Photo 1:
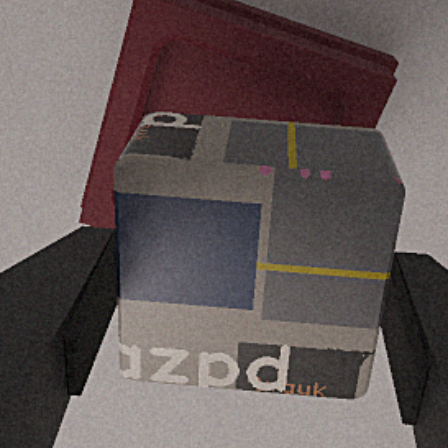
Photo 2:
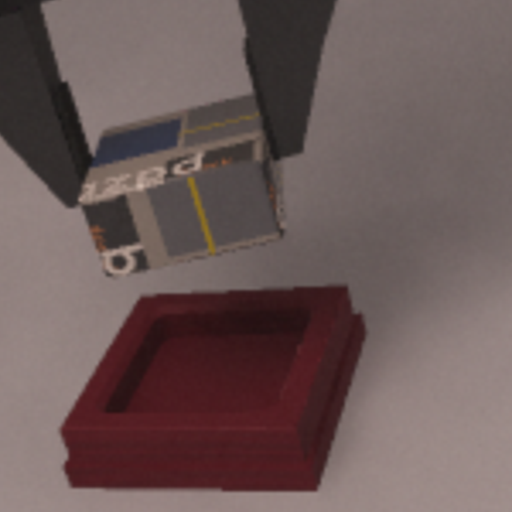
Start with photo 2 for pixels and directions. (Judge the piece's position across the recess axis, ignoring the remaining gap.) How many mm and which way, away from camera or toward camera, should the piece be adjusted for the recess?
1.4 mm toward the camera.
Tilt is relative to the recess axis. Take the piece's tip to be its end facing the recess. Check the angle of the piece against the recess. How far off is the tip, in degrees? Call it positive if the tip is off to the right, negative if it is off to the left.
+2°
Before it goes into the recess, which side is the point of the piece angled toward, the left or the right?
It's angled toward the right.
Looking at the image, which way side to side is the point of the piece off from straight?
Right
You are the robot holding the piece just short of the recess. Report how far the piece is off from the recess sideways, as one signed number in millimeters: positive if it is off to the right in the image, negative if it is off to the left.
+7.1 mm
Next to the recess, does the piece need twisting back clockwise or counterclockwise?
clockwise
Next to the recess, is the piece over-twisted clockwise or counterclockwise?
counterclockwise
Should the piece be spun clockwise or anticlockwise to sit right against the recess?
clockwise
